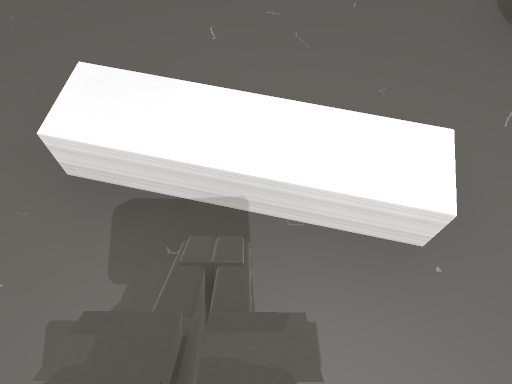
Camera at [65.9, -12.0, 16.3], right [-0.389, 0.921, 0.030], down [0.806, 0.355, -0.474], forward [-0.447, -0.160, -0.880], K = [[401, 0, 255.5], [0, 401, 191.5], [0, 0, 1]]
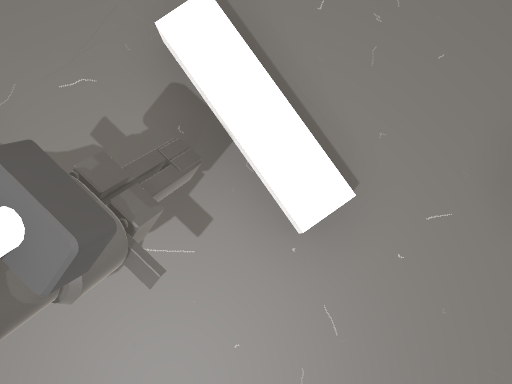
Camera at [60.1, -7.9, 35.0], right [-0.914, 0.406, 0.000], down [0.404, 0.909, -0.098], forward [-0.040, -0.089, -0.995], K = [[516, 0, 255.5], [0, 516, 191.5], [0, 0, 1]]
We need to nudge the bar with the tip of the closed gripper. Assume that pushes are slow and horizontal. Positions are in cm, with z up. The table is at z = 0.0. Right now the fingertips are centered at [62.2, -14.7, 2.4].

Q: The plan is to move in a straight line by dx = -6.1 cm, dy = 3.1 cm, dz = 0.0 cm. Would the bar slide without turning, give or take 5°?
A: No

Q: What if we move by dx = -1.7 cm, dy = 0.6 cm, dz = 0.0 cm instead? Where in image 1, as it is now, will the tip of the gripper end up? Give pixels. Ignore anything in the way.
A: [250, 230]

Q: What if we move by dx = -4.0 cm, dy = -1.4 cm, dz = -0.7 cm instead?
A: [227, 173]

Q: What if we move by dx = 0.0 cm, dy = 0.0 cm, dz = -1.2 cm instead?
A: [218, 274]

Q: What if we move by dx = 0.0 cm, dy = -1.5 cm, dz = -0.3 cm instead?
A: [179, 251]
